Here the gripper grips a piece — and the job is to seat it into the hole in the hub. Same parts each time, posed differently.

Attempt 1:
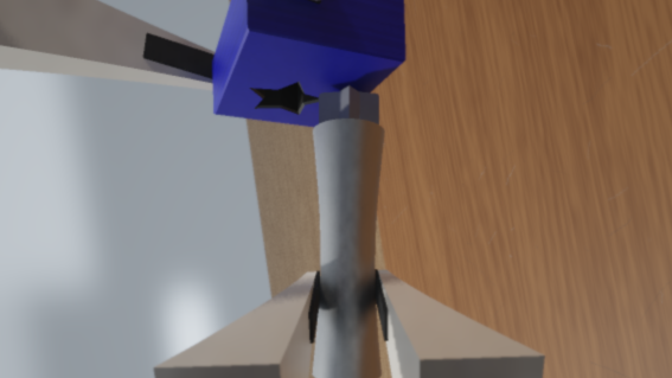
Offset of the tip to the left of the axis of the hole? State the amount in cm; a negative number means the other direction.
-1.74

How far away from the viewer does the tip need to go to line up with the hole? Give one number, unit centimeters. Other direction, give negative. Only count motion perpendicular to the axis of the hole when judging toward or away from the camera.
+0.53

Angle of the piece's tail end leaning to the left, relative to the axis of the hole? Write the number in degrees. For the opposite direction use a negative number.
+2
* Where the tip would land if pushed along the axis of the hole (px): (349, 91)

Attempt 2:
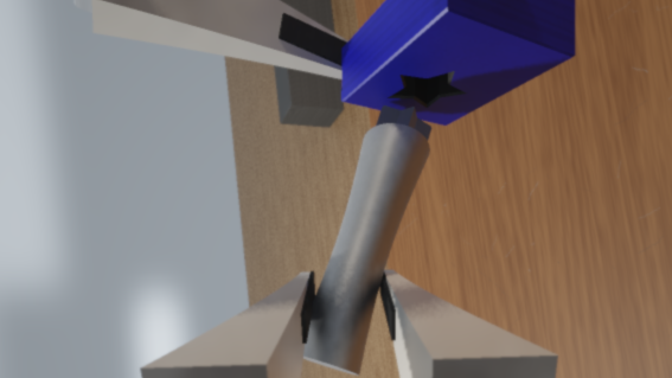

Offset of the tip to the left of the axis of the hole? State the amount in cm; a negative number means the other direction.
+0.61

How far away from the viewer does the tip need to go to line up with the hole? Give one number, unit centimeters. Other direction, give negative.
-1.15

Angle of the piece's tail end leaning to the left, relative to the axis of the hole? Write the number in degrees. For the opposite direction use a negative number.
+16
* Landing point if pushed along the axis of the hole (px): (405, 108)

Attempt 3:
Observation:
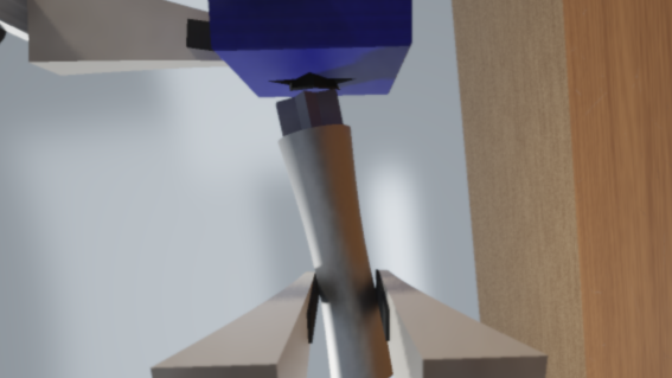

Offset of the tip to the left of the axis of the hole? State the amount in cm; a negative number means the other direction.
+0.18

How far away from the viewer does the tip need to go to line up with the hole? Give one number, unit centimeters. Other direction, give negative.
-0.35

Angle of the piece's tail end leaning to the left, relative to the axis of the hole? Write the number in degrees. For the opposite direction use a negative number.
-10
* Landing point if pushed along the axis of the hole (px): (305, 86)

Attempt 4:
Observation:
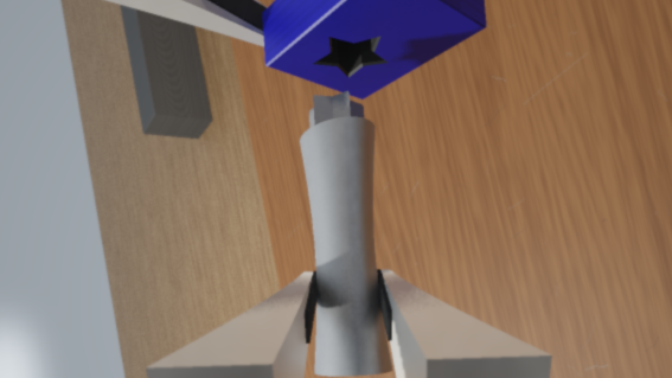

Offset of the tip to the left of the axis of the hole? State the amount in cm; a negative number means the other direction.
+0.58

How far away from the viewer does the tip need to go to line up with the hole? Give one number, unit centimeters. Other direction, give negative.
-0.19

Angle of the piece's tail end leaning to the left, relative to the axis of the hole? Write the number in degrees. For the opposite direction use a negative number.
0
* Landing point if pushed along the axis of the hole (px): (331, 61)

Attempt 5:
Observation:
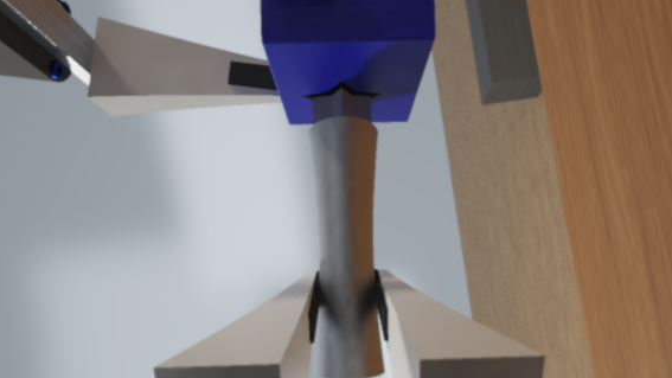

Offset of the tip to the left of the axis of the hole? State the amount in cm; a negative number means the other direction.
0.00

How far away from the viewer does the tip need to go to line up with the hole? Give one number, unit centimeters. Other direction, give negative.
0.00

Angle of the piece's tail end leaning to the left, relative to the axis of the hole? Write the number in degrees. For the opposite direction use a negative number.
0
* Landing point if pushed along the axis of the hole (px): (341, 100)

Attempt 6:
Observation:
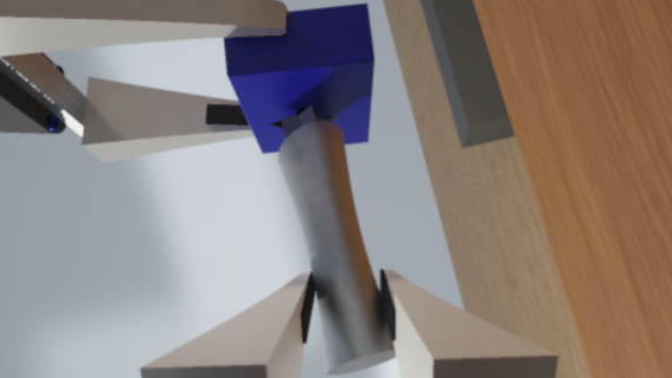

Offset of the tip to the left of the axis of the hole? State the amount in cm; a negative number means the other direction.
+0.04

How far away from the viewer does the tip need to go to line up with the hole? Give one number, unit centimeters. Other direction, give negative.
+0.46

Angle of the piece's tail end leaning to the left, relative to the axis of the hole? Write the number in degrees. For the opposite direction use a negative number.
-7
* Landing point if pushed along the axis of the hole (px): (303, 118)

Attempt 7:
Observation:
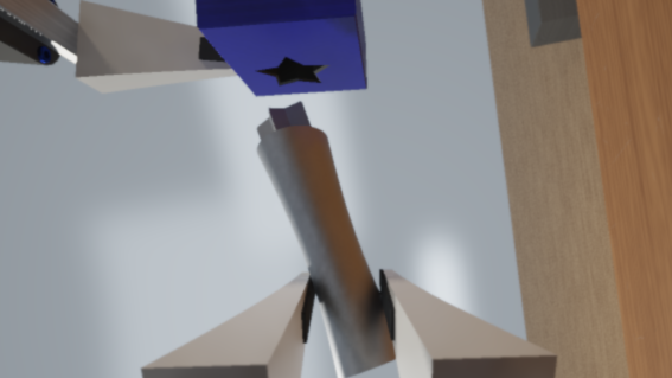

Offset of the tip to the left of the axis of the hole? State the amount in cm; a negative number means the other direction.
+0.40

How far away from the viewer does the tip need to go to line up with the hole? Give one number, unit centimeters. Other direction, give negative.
+0.41

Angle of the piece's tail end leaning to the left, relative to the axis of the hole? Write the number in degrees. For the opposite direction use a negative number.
-17
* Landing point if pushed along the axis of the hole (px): (280, 67)

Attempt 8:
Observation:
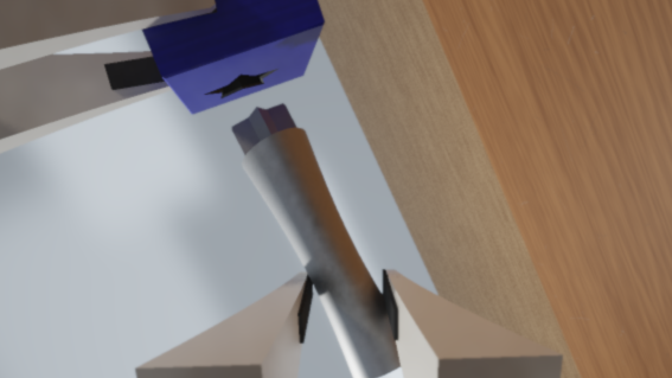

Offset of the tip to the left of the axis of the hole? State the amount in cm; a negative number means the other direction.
-0.07

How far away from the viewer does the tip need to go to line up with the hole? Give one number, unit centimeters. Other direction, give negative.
+0.68

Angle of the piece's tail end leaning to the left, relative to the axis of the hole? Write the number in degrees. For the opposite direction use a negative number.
-6
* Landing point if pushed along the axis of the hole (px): (242, 78)
